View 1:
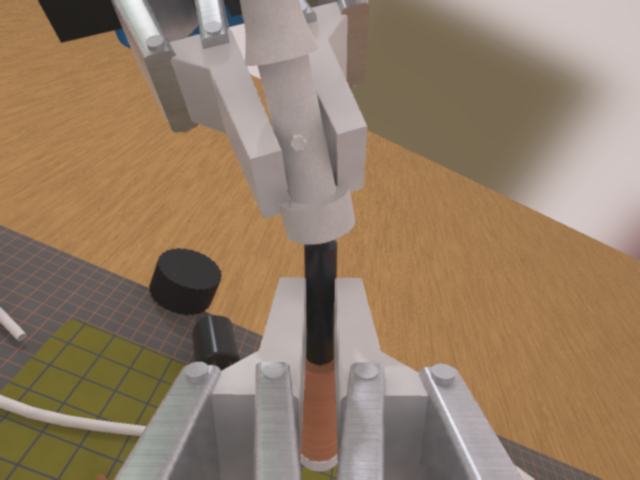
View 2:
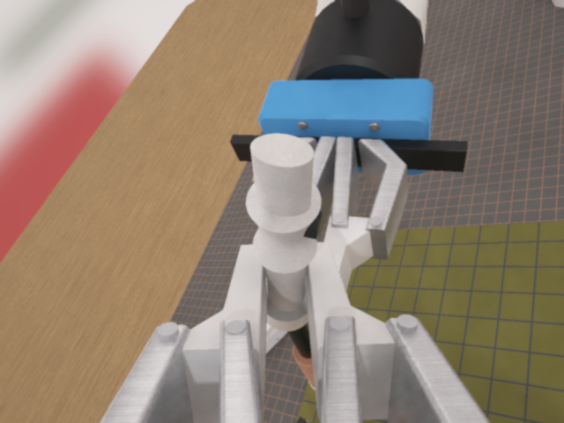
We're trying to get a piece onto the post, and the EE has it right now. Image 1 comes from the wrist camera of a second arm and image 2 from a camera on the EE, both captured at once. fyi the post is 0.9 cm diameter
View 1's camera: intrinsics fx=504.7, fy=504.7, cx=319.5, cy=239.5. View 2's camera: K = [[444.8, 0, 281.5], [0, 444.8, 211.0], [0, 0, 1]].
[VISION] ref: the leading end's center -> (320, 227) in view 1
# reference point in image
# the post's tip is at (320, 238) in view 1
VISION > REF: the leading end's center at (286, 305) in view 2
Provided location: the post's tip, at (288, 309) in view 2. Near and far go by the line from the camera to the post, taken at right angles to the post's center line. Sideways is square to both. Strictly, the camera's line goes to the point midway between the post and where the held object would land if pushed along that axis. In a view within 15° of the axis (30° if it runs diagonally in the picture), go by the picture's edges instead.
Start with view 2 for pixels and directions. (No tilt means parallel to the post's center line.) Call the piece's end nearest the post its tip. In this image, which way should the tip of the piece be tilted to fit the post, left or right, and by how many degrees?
Right, 9 degrees

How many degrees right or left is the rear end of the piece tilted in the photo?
9° right.
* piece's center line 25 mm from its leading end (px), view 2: (285, 274)
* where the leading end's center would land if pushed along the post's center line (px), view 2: (288, 309)
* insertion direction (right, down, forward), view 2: [0.22, 0.58, 0.79]
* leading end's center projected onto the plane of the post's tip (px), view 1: (320, 238)
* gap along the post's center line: 3 mm

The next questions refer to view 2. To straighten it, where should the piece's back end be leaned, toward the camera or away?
It should be leaned away from the camera.
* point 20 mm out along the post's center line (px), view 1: (321, 167)
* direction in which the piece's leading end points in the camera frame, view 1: [0.20, 0.86, 0.47]
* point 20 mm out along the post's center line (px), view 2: (275, 283)

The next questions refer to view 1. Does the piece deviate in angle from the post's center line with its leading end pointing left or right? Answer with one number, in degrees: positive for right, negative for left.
12

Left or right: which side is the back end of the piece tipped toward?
Left
